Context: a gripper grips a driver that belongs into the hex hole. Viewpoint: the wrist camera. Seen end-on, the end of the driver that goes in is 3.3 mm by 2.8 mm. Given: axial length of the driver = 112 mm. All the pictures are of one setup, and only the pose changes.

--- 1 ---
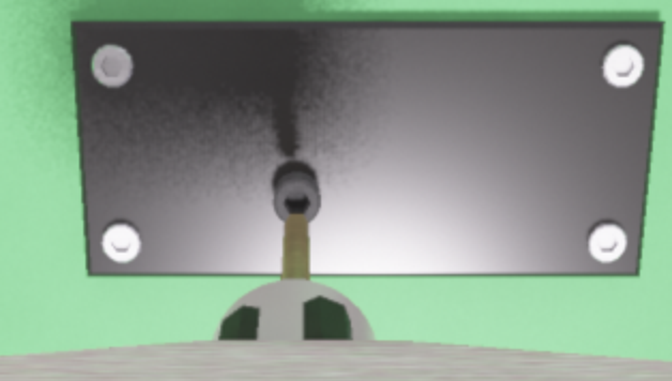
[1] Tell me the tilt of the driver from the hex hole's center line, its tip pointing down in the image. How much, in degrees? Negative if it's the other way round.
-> 0.0
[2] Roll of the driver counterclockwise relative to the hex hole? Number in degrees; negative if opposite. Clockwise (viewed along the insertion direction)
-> 0.0
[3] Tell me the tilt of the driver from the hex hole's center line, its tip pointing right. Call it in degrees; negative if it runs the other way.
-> 0.0
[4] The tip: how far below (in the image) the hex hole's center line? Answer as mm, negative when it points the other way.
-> 0.0
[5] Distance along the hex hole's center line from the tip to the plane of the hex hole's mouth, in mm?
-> Unclear when looking along the axis: probably 9 to 29 mm. A look from the side would help.

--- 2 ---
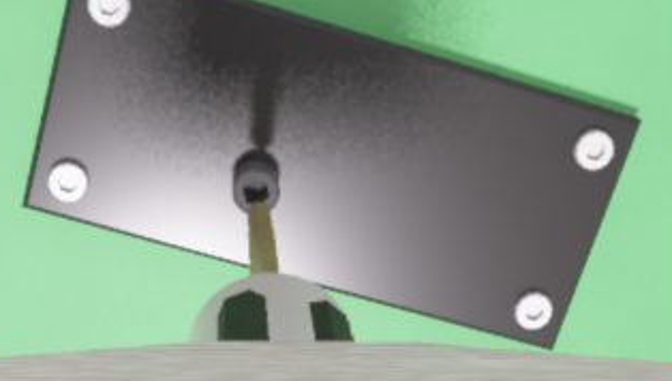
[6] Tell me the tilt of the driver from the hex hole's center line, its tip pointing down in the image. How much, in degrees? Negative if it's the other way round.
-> 0.1
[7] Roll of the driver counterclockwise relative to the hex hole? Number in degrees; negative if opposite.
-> 0.0
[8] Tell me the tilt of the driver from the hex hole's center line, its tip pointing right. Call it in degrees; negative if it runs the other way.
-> 0.3
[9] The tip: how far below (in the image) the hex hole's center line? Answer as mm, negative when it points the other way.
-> 0.0
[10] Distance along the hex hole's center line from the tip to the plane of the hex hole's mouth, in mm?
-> Unclear when looking along the axis: probably 9 to 28 mm. A look from the side would help.

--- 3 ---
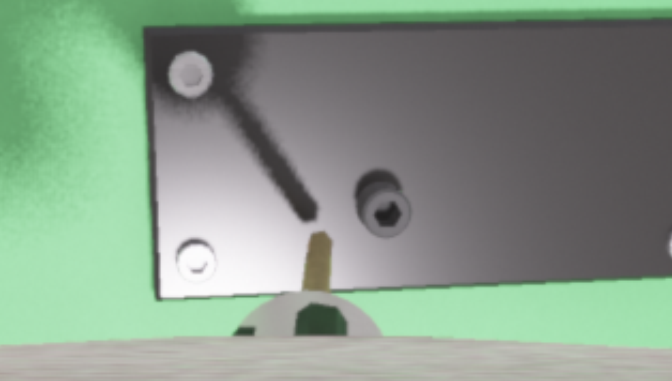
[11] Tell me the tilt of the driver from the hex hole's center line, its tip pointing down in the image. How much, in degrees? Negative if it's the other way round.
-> 1.3
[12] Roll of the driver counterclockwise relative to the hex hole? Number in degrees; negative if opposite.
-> 12.0
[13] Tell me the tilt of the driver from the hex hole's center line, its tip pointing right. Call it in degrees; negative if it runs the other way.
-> 10.8
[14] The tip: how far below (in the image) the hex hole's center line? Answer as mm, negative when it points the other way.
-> 2.9
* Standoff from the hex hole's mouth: 1.4 mm

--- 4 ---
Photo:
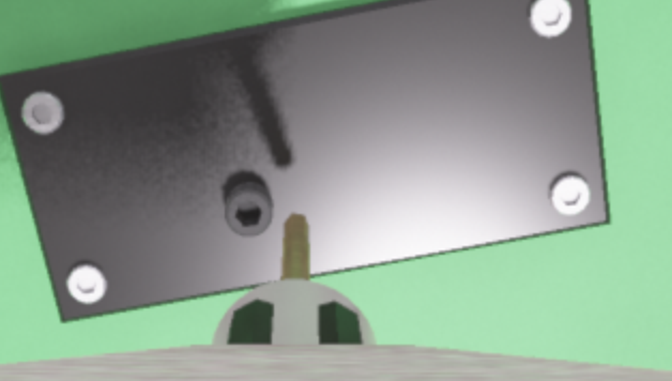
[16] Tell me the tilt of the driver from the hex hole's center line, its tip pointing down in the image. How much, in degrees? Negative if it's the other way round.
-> 0.4
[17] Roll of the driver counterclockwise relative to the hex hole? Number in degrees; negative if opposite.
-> -19.6
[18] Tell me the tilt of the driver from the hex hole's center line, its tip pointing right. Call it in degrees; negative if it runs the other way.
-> 0.1
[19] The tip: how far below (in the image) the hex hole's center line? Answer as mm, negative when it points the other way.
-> -1.1
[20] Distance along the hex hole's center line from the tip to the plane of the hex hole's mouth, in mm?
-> Unclear when looking along the axis: probably 7 to 27 mm. A look from the side would help.
